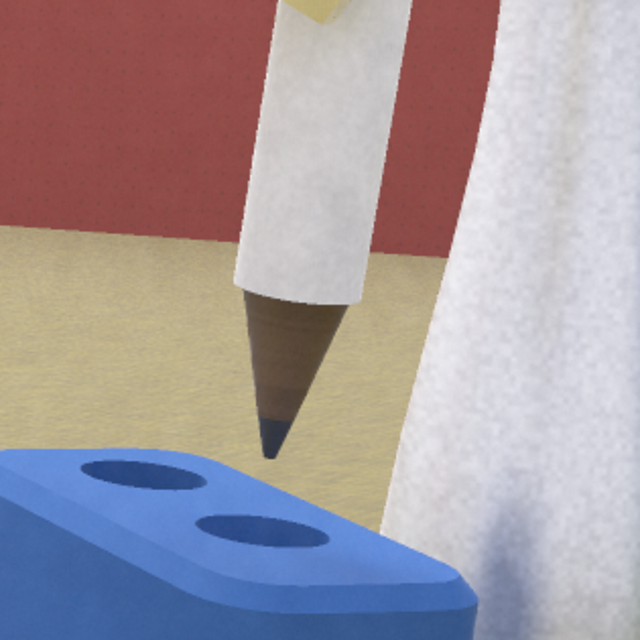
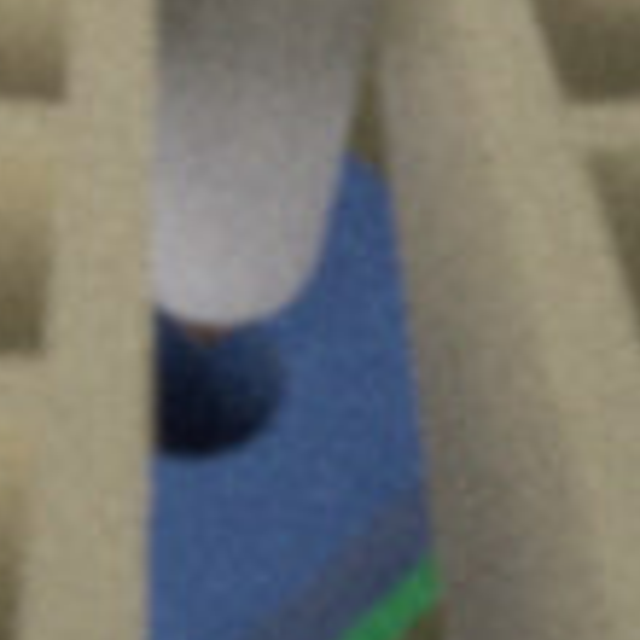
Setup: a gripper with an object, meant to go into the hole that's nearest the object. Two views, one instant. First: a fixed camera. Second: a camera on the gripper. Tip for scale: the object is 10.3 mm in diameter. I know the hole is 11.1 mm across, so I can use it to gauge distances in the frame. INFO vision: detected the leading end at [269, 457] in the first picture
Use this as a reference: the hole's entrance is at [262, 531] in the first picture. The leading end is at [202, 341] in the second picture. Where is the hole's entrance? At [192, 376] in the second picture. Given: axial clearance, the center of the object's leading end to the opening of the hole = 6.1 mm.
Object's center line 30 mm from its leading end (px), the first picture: [330, 87]
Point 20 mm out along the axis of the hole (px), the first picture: [295, 288]
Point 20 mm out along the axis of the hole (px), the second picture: [209, 241]
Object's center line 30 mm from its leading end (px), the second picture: [245, 86]
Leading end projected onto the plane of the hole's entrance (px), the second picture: [197, 379]
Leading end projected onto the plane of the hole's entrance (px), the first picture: [259, 531]

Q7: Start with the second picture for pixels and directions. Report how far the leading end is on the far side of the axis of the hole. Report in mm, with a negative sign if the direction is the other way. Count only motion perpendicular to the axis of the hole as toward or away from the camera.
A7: 0

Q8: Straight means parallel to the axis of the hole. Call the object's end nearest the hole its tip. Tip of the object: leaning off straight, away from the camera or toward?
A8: Toward
